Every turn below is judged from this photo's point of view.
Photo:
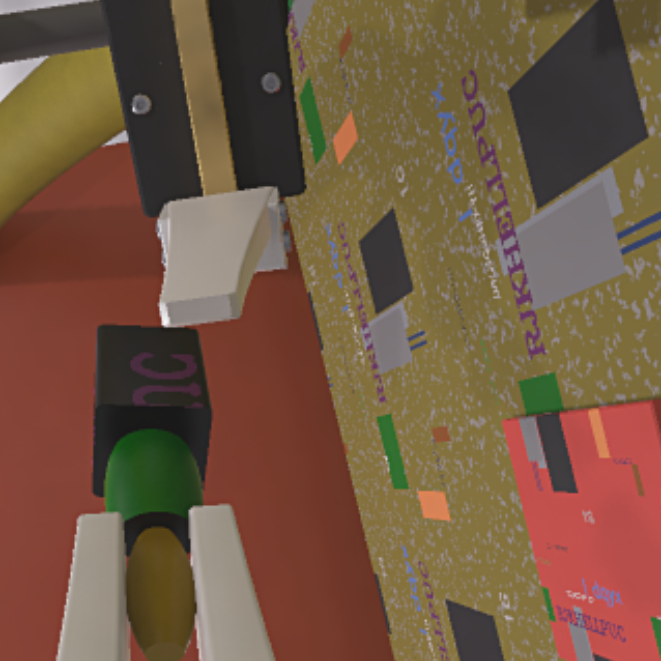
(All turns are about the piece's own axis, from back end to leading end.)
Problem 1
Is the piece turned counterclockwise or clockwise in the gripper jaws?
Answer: Clockwise

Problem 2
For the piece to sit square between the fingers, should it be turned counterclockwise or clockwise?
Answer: Counterclockwise
